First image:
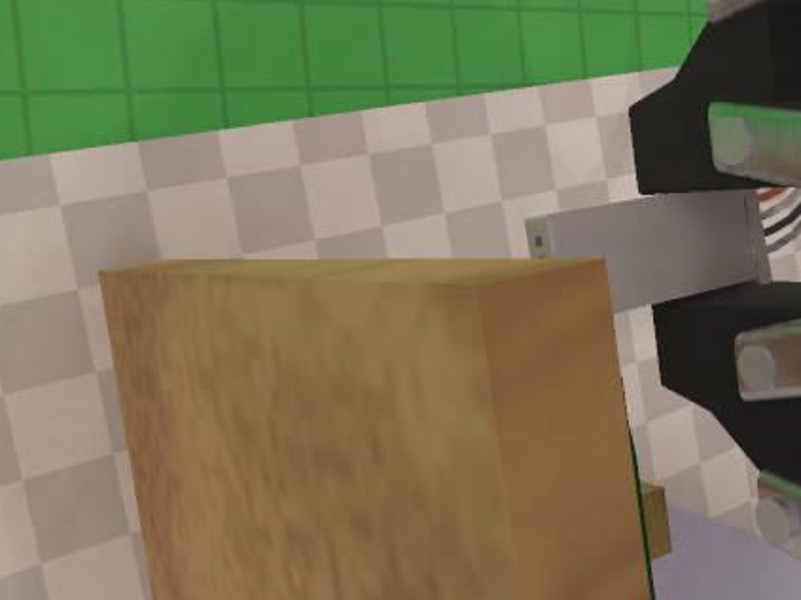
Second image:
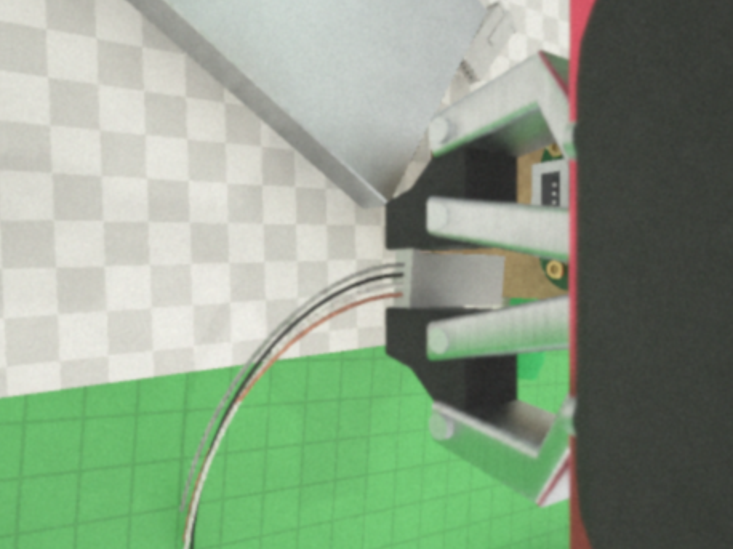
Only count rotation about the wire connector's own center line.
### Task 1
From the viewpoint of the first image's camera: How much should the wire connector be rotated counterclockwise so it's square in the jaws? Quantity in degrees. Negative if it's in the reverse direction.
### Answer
-5.1
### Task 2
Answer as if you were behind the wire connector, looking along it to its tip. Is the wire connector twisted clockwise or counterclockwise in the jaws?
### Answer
Clockwise
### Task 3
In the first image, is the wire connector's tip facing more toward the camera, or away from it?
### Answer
Toward
